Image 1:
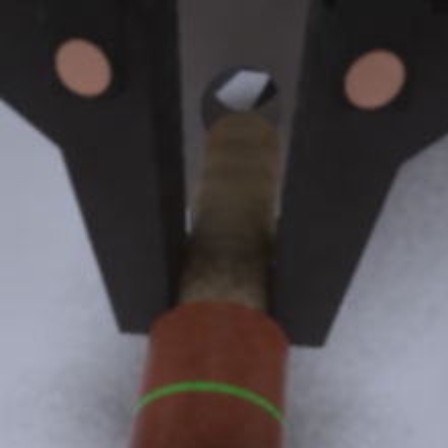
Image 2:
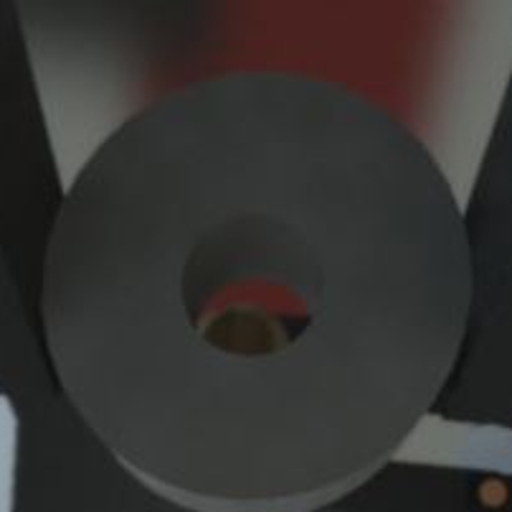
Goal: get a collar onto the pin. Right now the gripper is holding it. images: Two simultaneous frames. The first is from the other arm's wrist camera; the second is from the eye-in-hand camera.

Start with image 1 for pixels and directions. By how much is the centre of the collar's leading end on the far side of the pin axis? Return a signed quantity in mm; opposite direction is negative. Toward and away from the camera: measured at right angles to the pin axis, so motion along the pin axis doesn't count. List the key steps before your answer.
Image 1: leading end at (240, 112), pin at (242, 145)
Image 2: leading end at (254, 338), pin at (237, 348)
Let g be the gap along the axis, d the offset away from image 1's camera, and s the offset to the right in image 1
s ≈ -1.1 mm
In image 1 it looks 5.4 mm out along the axis: 0.53 g - 0.85 d - 0.01 s = 5.4
In image 2 it looks 2.3 mm across the axis (right is positive): -1.0 d + 0.1 s = 2.3
Solving: g = 6.3 mm, d = -2.4 mm
=> -2.4
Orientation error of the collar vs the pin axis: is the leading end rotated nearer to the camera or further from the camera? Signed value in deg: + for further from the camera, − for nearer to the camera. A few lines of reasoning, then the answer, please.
Leading end at (240, 112)
10 mm back along its center line: (244, 82)
If it were straight, that would be at (244, 81)
The difference has a component of 0.8 px further from the camera
At about 5.53 px/mm, that's 0.8 / 5.53 = 0.1 mm
Its tail end leans asin(0.1 / 10) = 1° that way, so its leading end points nearer to the camera
=> -1
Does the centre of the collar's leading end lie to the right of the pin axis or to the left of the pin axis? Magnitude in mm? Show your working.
Leading end at (240, 112), pin at (242, 145)
Gap along the axis ≈ 6.4 mm
Pushed straight on, it lands at (238, 132)
Its miss has a component of 5.8 px to the left
Scale that way ≈ 5.41 px/mm
Offset = 5.8 / 5.41 = 1.1 mm
=> 1.1 mm left
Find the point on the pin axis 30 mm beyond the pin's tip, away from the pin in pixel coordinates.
(252, 57)
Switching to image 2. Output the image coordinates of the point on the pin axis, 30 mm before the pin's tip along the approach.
(228, 233)
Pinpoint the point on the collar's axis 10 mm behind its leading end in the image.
(252, 304)
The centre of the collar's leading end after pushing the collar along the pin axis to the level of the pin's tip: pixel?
(254, 356)
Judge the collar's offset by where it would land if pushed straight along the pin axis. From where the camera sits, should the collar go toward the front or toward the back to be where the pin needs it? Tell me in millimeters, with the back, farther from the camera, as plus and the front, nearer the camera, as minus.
+1.2 mm
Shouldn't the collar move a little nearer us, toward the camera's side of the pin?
No
